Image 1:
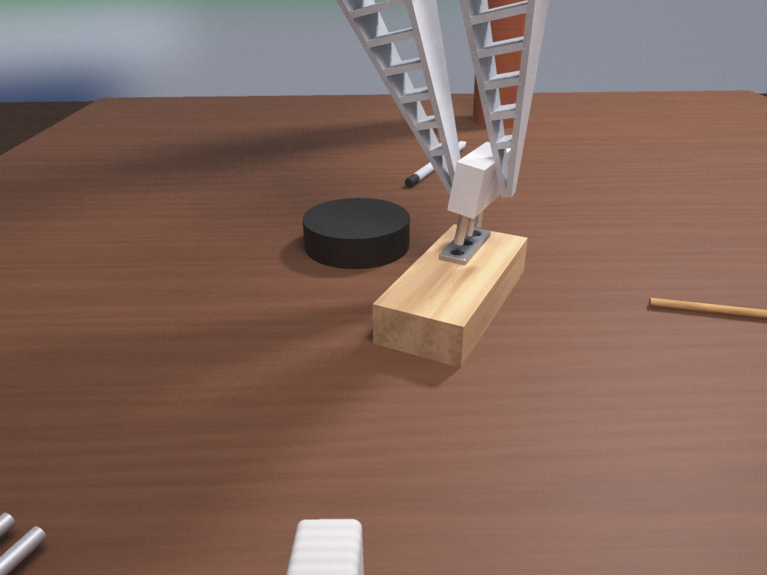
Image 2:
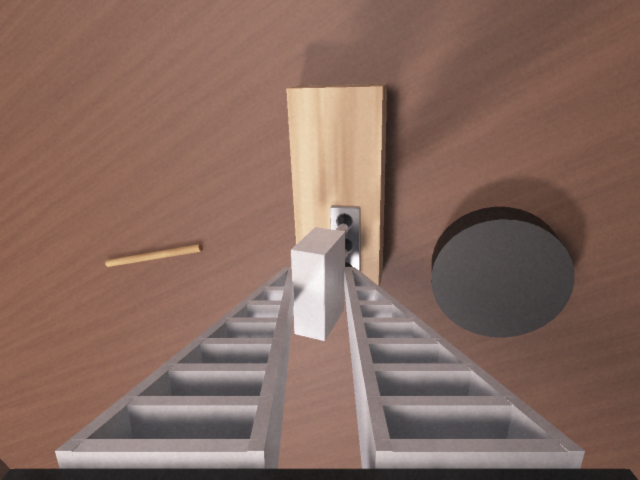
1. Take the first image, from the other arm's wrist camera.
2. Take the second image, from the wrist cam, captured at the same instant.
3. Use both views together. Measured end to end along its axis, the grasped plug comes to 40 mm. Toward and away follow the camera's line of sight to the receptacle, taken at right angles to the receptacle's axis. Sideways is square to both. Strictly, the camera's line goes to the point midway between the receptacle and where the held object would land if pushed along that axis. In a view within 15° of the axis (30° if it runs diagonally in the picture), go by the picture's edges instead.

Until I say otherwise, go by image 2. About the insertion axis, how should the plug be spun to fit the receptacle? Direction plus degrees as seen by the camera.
CCW 1.7°
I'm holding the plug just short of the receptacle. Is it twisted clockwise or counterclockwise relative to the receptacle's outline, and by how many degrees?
Clockwise, 1.7 degrees.
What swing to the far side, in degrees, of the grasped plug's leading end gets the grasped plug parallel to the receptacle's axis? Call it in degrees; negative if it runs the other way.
3.6
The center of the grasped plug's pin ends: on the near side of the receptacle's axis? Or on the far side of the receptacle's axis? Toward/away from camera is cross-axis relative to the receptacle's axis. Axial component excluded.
Far side
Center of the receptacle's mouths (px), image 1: [465, 242]
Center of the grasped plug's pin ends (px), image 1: [467, 234]
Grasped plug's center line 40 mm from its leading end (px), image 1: [485, 155]
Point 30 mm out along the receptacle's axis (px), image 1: [469, 183]
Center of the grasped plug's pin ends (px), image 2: [343, 253]
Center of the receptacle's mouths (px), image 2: [345, 246]
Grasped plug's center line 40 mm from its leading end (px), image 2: [308, 296]
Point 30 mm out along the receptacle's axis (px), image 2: [331, 276]
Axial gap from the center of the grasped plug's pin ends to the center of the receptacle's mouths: 3.6 mm
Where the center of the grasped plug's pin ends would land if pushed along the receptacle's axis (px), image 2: [344, 249]
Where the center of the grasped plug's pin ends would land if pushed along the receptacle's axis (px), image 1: [467, 240]
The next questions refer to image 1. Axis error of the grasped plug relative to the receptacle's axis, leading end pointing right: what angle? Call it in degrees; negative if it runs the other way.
-7.9
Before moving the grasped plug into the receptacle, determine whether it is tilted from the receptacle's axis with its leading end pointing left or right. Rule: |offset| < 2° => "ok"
Left
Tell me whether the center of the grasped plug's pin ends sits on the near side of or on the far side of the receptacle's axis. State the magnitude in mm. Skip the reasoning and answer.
Far side, 1.7 mm
